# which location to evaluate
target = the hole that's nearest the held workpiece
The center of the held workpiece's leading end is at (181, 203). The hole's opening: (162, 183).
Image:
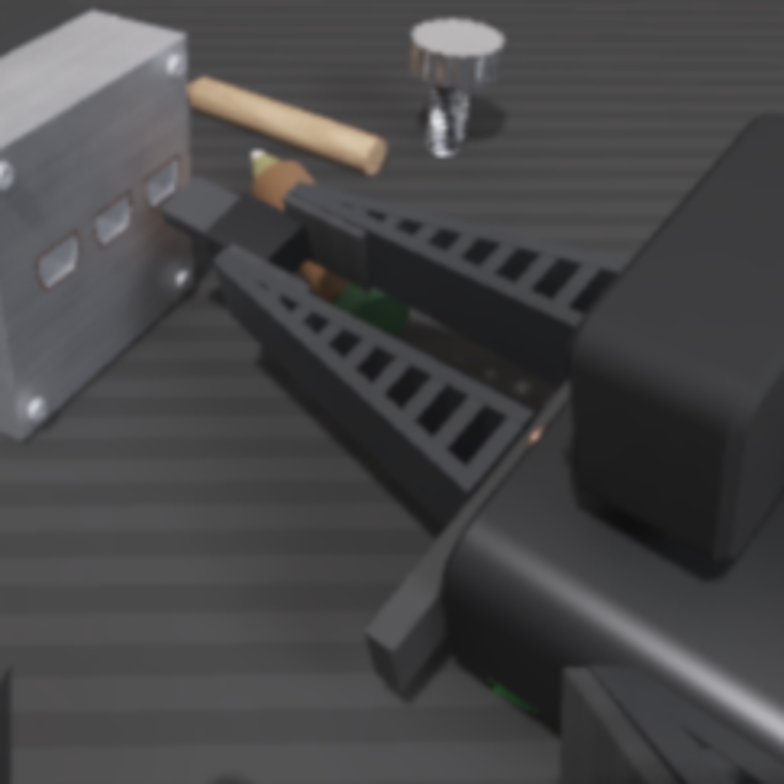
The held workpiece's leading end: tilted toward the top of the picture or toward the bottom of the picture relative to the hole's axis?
Up
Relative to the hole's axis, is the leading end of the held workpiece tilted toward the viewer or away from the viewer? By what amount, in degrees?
Away, 10 deg
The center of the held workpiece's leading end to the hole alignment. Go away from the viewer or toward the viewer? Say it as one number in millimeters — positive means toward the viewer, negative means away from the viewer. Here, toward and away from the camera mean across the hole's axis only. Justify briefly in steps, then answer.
Leading end at (181, 203), hole at (162, 183)
Gap along the axis ≈ 8.8 mm
Pushed straight in, it lands at (150, 193)
Its miss has a component of 8.3 px toward the viewer
Scale that way ≈ 2.17 px/mm
Offset = 8.3 / 2.17 = 3.8 mm
Answer: -3.8
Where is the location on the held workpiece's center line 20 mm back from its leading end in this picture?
(243, 236)
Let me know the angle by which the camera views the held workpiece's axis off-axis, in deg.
51 deg
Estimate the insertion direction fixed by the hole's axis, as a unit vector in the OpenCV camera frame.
[-0.87, -0.32, 0.38]
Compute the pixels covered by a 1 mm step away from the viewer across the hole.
2.1
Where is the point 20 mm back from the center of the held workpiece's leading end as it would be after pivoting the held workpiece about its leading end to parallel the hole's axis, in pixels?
(255, 227)
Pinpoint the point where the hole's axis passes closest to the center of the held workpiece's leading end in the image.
(193, 193)
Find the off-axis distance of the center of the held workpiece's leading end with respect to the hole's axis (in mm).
4.8 mm
